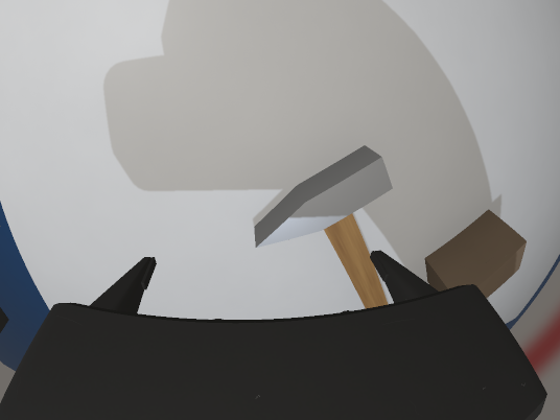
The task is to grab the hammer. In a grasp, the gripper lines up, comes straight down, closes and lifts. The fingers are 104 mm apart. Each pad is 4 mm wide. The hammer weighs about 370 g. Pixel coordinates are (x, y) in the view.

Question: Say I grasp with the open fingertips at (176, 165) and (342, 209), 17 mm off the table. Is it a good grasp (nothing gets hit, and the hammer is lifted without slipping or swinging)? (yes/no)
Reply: no
